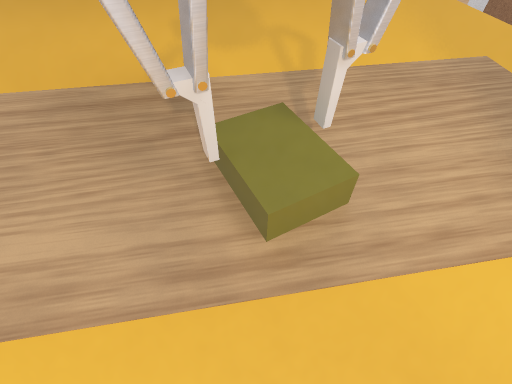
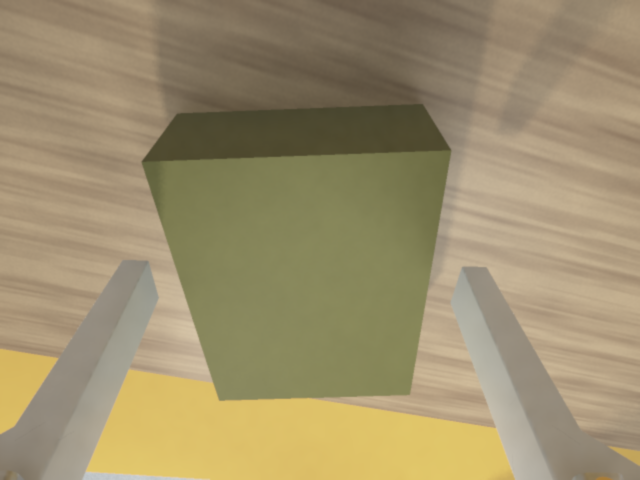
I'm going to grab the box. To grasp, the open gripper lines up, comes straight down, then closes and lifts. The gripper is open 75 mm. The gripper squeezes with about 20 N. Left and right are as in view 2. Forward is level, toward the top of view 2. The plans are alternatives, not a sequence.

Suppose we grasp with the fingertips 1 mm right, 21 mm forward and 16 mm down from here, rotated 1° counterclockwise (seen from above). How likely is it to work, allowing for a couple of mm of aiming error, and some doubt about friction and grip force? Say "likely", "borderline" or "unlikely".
likely

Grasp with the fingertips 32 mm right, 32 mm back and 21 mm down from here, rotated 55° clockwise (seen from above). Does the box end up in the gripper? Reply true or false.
false

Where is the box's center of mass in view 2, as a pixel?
(307, 271)

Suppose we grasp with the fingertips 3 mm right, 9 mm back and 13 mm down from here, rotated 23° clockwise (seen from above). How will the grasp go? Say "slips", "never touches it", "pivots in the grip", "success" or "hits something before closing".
hits something before closing

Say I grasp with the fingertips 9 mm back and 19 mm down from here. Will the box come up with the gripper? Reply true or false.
true

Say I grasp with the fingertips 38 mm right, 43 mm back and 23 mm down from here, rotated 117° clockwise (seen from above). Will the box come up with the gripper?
No.

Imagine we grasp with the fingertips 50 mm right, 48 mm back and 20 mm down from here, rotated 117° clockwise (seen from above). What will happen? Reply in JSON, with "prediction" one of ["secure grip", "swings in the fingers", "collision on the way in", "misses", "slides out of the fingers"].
{"prediction": "misses"}

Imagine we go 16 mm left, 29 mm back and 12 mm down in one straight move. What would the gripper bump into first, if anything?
The box

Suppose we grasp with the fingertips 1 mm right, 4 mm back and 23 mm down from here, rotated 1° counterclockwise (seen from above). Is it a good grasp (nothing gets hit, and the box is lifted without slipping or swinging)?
Yes.

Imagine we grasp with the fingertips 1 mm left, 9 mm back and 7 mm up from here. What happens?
The fingers miss it, and close on air.

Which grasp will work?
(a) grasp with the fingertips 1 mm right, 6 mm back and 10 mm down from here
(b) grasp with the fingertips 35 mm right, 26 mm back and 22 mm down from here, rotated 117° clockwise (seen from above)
(a)
